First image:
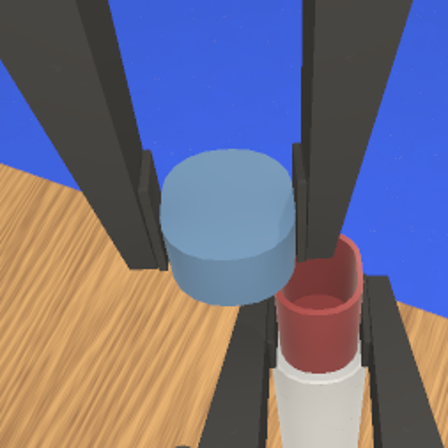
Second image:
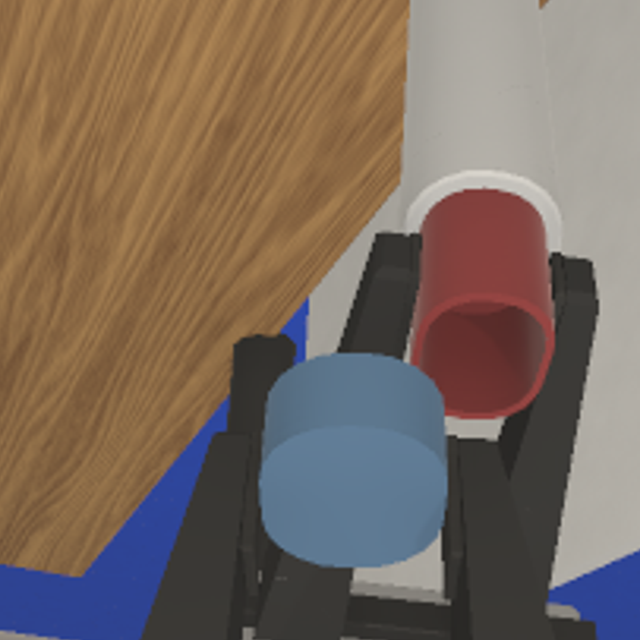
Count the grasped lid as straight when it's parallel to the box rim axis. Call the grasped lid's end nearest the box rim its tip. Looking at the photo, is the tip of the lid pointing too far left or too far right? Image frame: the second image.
It's pointing too far left.

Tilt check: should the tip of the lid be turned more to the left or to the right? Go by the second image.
right

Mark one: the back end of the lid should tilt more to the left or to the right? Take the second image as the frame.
left

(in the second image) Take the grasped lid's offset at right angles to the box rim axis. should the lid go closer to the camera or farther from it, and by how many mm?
closer to the camera, 2.0 mm

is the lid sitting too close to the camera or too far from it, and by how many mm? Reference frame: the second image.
too far from the camera, 2.0 mm

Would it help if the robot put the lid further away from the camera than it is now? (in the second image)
No

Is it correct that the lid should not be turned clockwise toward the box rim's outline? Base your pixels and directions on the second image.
No

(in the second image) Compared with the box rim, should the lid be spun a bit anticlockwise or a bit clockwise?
clockwise

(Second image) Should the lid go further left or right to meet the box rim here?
right

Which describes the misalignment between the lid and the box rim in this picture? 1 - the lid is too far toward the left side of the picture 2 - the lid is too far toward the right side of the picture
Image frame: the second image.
1

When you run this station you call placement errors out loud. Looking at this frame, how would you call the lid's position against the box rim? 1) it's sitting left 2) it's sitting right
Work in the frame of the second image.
1
